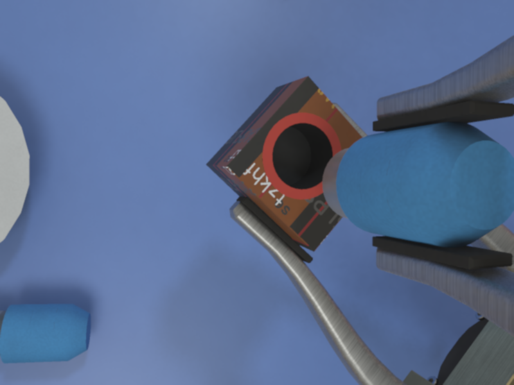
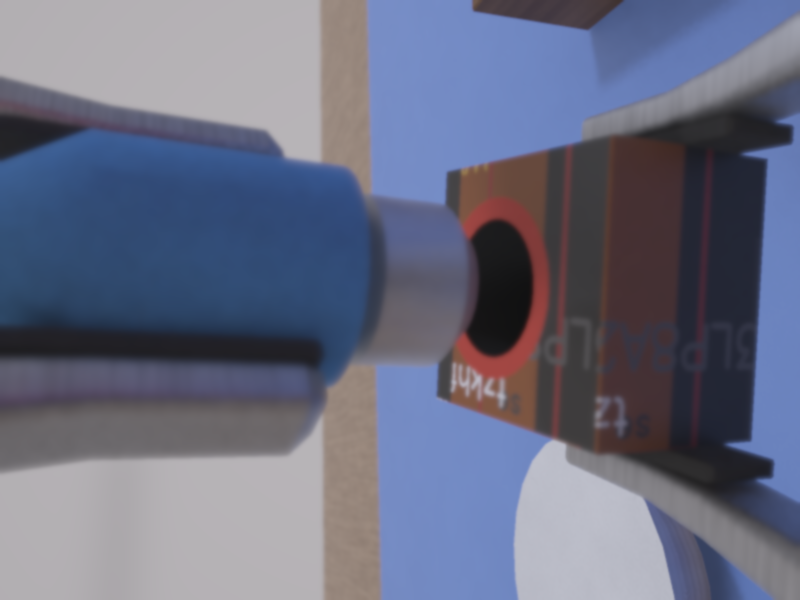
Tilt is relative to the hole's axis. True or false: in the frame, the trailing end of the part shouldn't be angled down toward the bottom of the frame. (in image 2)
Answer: False
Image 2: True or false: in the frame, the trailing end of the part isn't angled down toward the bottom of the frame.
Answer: True
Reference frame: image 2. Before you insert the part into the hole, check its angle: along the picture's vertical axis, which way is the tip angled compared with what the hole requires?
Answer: Down
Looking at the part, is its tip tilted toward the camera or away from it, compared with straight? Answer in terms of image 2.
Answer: toward
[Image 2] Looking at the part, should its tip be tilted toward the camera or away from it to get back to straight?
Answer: away
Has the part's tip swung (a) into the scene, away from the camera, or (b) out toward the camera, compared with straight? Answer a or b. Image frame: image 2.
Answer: b
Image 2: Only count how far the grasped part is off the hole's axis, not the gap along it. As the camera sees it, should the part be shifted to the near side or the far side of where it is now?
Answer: the far side
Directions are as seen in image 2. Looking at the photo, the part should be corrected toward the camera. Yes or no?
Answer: No
